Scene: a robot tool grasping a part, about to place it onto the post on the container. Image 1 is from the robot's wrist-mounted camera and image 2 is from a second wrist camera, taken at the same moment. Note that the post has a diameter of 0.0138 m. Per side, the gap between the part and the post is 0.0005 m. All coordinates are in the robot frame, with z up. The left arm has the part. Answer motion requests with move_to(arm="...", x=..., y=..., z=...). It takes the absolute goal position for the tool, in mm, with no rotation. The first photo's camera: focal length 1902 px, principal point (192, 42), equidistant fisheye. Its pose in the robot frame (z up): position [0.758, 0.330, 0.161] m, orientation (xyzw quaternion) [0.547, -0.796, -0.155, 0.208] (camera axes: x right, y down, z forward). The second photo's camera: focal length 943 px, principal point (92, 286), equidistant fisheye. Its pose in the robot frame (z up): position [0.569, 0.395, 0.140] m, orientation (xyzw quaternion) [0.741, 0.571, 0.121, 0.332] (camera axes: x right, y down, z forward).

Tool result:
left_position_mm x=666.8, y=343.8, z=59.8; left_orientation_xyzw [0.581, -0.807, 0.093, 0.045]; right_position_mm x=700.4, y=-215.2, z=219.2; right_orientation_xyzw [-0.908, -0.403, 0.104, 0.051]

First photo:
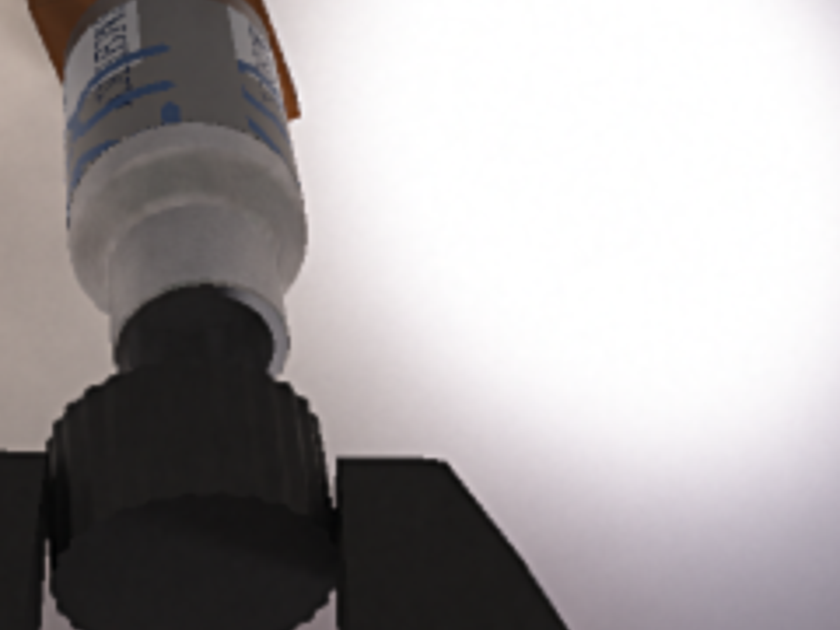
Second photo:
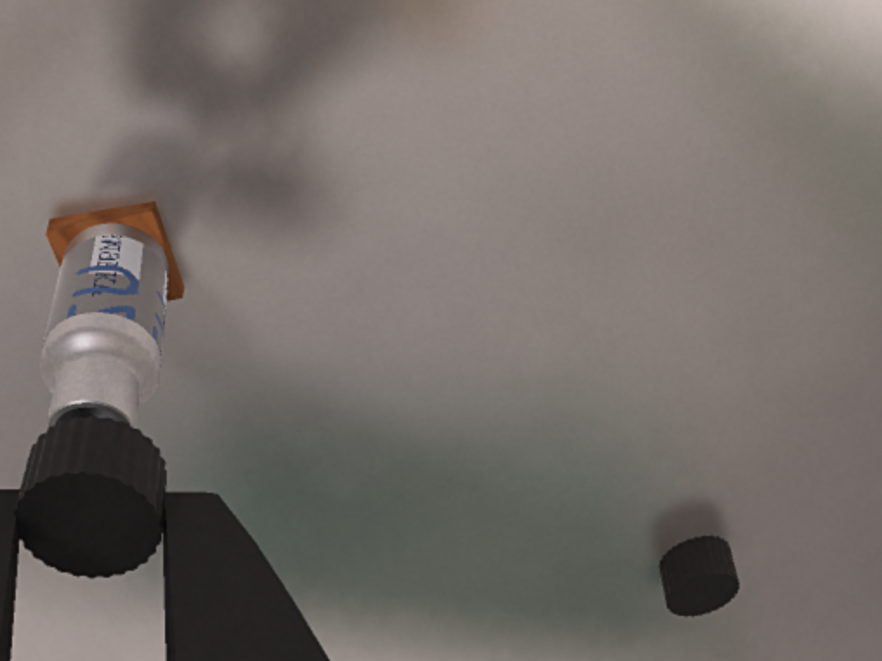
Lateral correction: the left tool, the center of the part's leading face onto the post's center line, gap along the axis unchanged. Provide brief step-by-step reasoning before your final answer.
Now at x=666.8, y=343.8, z=59.8
Move by x=1.1, y=-2.4, z=0.2
x: 666.8 + 1.1 = 667.9
y: 343.8 - 2.4 = 341.4
z: 59.8 + 0.2 = 60.0
Final answer: move_to(arm="left", x=667.9, y=341.4, z=60.0)
